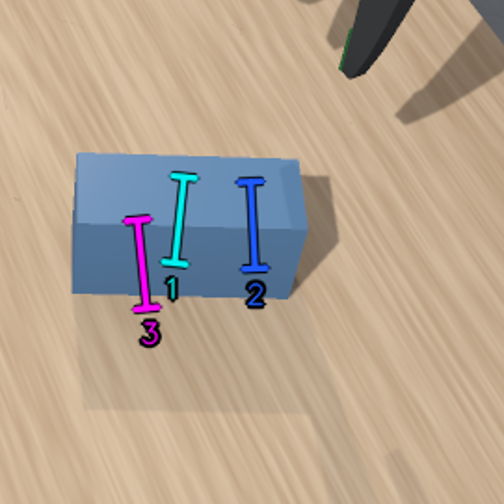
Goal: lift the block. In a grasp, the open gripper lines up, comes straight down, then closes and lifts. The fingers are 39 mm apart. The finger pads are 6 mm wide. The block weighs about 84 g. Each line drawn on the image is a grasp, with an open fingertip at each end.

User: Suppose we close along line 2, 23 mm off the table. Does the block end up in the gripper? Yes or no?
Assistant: Yes
